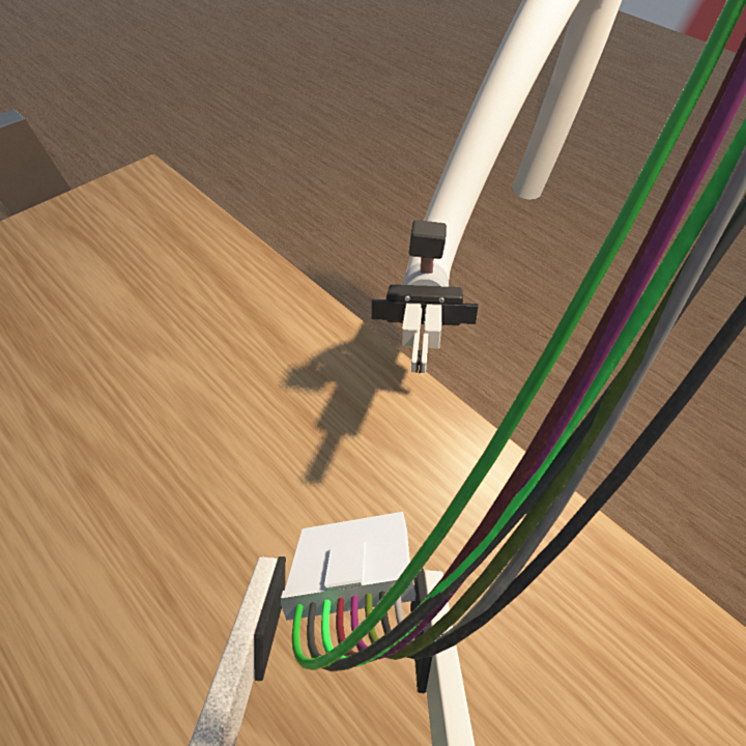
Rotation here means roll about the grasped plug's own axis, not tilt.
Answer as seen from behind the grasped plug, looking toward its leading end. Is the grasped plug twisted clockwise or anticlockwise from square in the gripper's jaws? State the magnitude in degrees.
17° anticlockwise
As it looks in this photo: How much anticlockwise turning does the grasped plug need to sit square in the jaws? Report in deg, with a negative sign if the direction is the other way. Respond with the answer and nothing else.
-17
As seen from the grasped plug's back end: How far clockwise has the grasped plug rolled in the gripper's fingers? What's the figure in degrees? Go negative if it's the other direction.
-17
